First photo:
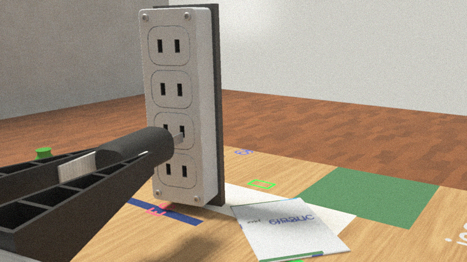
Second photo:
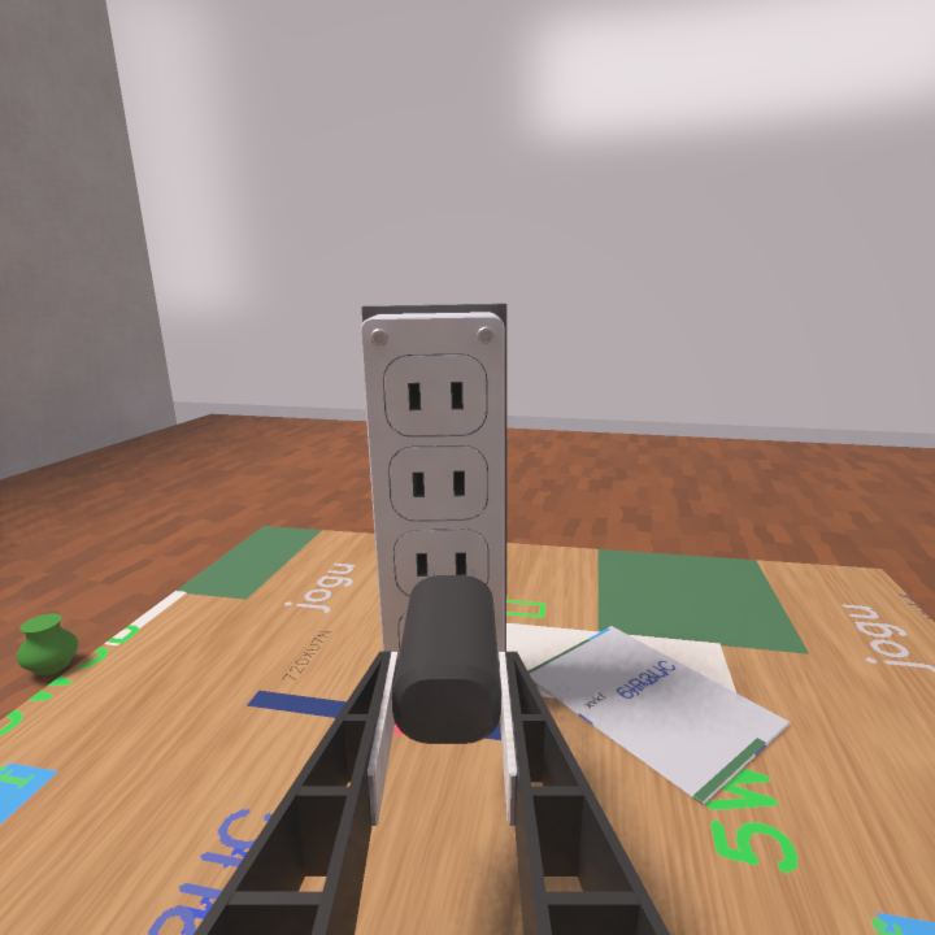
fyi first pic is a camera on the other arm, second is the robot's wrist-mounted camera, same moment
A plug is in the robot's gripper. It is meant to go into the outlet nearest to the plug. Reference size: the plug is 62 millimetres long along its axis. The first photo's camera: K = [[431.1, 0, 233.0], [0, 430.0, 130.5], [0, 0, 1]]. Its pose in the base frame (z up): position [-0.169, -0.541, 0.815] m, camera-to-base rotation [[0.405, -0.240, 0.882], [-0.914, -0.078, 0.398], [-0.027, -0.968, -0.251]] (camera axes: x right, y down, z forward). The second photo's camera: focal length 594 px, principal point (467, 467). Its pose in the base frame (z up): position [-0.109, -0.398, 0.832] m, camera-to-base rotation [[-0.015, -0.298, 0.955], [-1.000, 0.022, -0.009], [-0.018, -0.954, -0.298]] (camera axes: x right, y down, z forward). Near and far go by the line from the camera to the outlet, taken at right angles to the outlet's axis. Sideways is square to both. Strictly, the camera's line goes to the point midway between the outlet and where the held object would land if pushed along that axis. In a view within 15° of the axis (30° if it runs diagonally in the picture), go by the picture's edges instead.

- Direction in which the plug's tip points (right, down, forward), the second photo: [0.00, -0.30, 0.95]
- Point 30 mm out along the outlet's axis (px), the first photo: (147, 142)
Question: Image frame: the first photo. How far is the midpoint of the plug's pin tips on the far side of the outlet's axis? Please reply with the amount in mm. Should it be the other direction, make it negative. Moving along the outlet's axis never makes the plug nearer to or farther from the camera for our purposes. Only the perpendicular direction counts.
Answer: -2.7
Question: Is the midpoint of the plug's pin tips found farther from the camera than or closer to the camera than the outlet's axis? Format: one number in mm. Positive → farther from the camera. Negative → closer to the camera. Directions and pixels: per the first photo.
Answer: -2.7
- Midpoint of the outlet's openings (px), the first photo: (173, 130)
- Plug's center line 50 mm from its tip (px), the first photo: (124, 158)
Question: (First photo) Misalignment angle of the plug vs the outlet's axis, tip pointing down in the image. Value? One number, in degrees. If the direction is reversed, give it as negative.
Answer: 0
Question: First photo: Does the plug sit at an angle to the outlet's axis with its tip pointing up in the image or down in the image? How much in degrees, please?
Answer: 0°
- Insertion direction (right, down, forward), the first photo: [0.41, -0.24, 0.88]
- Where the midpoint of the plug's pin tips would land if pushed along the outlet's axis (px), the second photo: (453, 568)
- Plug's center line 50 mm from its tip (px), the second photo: (448, 677)
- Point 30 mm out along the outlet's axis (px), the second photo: (438, 613)
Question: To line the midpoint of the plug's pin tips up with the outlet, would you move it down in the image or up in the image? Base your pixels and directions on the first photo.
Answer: Up
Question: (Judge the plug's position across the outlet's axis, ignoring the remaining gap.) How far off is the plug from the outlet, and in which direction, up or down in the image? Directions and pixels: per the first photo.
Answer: 3.0 mm down
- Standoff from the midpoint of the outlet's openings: 6.2 mm
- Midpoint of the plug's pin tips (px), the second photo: (453, 577)
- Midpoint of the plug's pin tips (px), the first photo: (174, 135)
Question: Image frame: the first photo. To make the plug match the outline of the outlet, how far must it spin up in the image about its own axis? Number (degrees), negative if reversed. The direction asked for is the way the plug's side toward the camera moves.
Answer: 1
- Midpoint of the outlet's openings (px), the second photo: (441, 564)
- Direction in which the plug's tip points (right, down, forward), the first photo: [0.42, -0.24, 0.88]
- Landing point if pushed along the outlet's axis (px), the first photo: (178, 133)
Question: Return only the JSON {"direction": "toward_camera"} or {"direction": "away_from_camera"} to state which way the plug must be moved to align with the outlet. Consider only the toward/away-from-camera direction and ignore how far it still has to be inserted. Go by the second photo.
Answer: {"direction": "toward_camera"}
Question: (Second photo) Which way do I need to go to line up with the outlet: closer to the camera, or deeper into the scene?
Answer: Closer to the camera.
